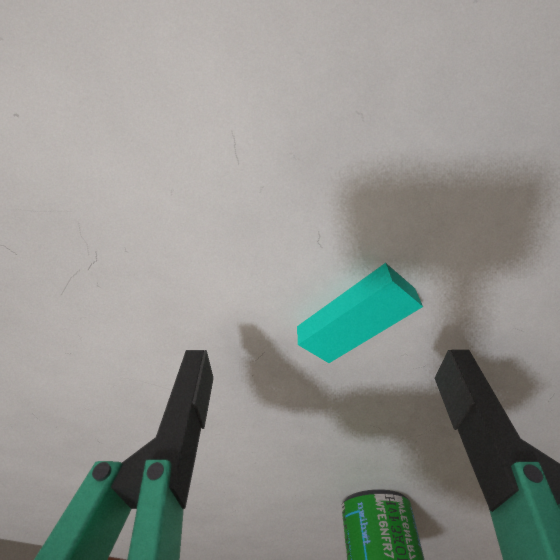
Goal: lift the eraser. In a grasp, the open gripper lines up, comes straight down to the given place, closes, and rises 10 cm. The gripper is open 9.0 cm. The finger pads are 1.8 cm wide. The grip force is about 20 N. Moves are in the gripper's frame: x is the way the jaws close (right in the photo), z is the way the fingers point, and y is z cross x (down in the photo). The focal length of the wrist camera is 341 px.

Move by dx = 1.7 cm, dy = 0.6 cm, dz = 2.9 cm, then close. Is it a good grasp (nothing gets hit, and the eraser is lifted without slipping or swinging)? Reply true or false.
true

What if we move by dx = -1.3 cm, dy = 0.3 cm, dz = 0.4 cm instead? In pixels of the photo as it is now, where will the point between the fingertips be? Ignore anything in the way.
[290, 360]
